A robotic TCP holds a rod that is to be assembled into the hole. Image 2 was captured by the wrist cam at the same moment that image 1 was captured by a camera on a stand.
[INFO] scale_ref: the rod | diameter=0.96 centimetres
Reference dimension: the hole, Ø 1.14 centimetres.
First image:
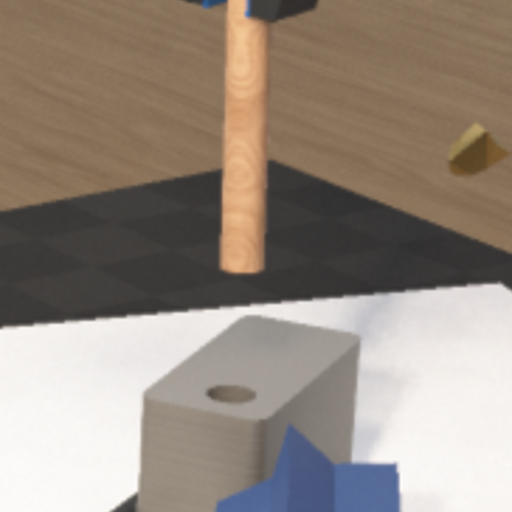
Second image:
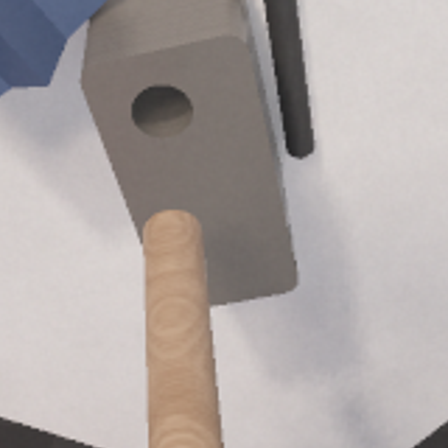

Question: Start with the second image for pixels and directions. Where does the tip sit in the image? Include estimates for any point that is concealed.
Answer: (172, 232)
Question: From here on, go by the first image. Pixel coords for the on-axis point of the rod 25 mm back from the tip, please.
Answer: (245, 159)
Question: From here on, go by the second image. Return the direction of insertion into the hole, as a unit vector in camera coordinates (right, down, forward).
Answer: [-0.04, -0.70, 0.71]
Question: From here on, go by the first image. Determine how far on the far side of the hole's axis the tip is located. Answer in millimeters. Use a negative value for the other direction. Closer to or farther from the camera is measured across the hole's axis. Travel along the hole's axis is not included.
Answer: 4.2
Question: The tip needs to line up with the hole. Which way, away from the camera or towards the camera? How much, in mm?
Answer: 4.2 mm towards
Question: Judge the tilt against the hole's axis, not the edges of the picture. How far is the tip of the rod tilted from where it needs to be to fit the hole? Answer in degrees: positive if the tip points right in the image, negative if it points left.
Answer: +1.7°
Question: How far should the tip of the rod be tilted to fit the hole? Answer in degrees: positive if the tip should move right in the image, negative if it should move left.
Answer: -1.7°
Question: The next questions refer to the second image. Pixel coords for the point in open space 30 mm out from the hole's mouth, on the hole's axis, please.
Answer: (161, 217)
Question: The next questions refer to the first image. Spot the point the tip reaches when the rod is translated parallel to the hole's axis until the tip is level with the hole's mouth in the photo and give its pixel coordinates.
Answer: (235, 387)
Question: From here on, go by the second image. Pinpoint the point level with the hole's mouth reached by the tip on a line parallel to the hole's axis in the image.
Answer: (172, 129)
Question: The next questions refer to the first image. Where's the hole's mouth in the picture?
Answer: (231, 394)
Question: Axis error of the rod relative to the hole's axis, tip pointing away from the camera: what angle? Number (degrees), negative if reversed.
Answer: -1.3
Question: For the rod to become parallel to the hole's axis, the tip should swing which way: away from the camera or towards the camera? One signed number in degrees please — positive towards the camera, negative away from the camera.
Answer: -1.3
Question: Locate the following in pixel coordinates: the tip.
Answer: (242, 266)
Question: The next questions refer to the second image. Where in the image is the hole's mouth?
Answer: (162, 112)
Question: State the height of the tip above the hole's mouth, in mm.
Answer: 29.4
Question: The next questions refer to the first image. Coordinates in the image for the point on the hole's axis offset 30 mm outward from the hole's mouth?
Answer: (238, 269)
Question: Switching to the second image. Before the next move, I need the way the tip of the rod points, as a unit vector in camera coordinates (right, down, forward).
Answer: [-0.07, -0.70, 0.71]
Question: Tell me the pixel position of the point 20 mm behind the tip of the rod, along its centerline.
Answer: (178, 322)
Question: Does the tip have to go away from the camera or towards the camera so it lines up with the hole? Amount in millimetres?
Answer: 3.8 mm towards
